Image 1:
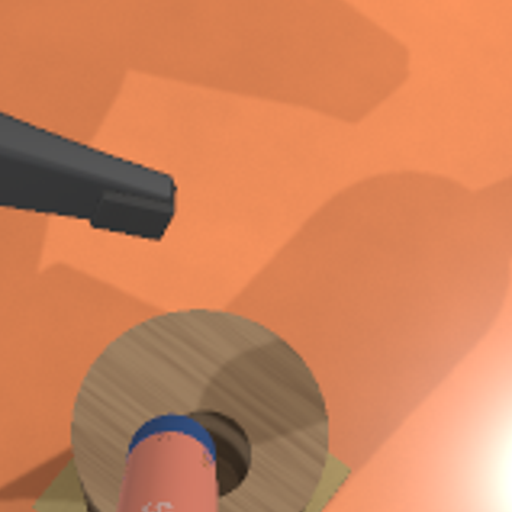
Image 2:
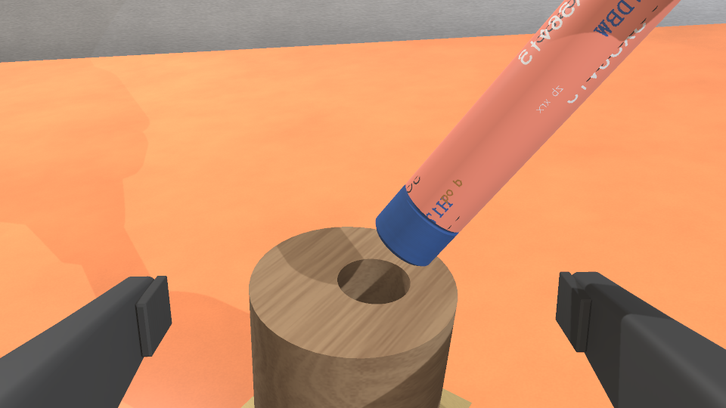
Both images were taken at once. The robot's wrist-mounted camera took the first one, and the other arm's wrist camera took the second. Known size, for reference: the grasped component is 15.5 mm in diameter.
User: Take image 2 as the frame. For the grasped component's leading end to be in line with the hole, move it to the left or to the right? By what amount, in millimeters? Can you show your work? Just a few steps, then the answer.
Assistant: Leading end at (400, 242), hole at (373, 280)
Gap along the axis ≈ 15.6 mm
Pushed straight in, it lands at (395, 297)
Its miss has a component of 22.6 px to the right
Scale that way ≈ 4.2 px/mm
Offset = 22.6 / 4.2 = 5.4 mm
=> 5.4 mm left
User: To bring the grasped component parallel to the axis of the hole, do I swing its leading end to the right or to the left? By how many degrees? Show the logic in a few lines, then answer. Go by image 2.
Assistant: Leading end at (400, 242)
50 mm back along its center line: (562, 64)
If it were straight, that would be at (424, 14)
The difference has a component of 147.1 px to the right
At about 5.44 px/mm, that's 147.1 / 5.44 = 27.0 mm
Its rear end leans asin(27.0 / 50) = 33° that way, so its leading end points to the left
=> 33 deg right
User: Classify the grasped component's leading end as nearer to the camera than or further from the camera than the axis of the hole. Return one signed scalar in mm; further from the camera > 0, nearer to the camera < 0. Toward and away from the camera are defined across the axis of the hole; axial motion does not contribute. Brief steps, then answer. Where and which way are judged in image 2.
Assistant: Image 2: leading end at (400, 242), hole at (373, 280)
Image 1: leading end at (171, 454), hole at (205, 454)
Let g be the gap along the axis, d the offset away from image 2's camera, and s the offset to the right in image 2
s ≈ 5.4 mm
In image 2 it looks 8.7 mm out along the axis: 0.79 g + 0.61 d - 0.01 s = 8.7
In image 1 it looks -5.9 mm across the axis (right is positive): 1.0 d - 0.02 s = -5.9
Solving: g = 15.6 mm, d = -5.8 mm
=> -5.8
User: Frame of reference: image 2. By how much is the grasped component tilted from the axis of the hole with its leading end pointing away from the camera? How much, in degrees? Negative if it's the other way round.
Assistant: -4
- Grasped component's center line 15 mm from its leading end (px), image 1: (169, 482)
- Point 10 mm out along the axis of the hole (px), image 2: (376, 246)
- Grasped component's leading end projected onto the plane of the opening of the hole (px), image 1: (170, 475)
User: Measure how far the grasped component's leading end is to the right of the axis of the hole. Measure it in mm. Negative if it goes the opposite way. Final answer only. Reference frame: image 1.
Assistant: -6.7
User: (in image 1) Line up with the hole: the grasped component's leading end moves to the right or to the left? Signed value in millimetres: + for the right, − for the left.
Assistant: 6.7
